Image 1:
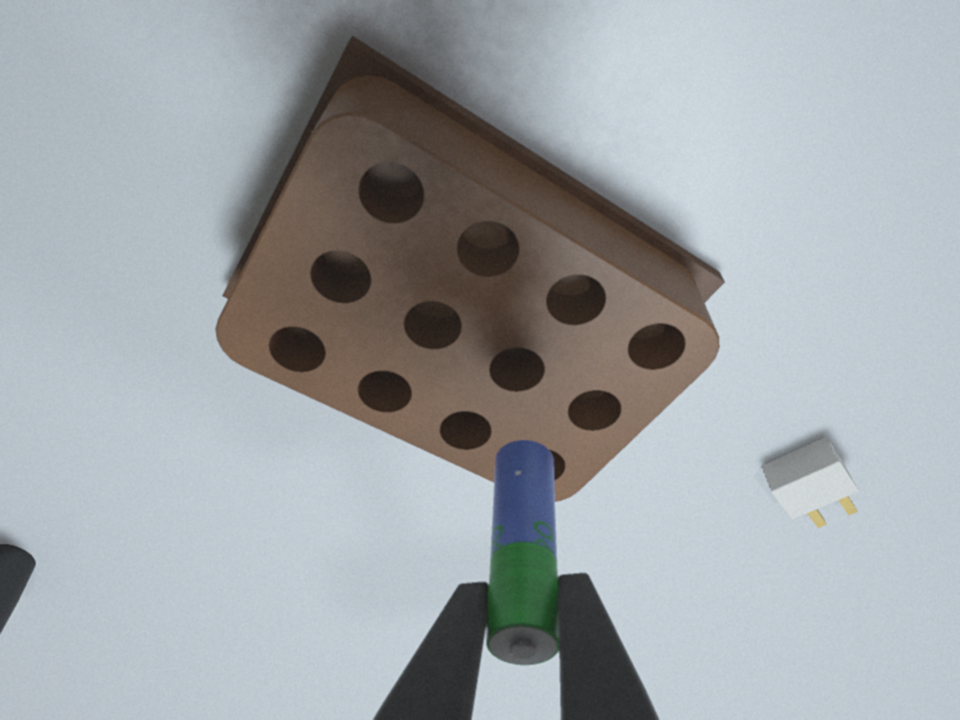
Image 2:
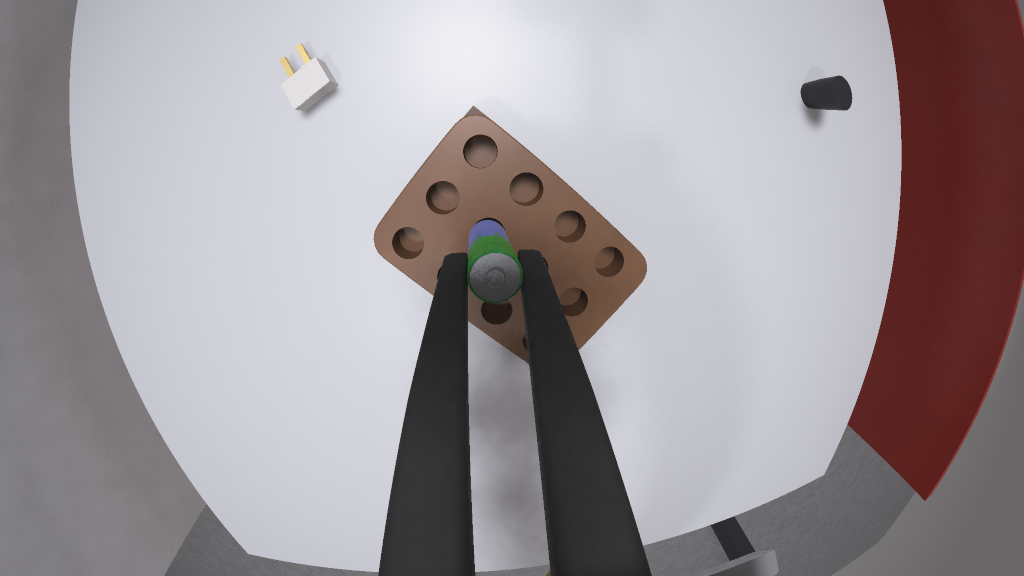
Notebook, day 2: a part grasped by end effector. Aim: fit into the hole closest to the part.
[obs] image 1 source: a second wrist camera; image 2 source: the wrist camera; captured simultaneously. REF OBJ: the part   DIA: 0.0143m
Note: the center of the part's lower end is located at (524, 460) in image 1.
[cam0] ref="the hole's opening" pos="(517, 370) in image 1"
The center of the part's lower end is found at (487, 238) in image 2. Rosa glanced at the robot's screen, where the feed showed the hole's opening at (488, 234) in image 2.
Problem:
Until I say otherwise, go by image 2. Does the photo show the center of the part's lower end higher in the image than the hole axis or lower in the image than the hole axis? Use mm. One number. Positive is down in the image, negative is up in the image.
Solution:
-4.3
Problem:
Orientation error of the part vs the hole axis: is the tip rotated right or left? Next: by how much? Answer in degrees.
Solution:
2° left
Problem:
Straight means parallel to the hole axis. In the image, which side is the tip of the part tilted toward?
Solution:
Left
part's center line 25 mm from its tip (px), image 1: (523, 541)
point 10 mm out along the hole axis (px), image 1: (518, 393)
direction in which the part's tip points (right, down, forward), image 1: [0.05, -0.60, 0.80]
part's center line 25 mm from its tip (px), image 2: (490, 254)
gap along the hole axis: 30.8 mm
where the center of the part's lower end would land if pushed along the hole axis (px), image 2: (487, 224)
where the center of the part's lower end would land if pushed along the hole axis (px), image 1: (520, 382)
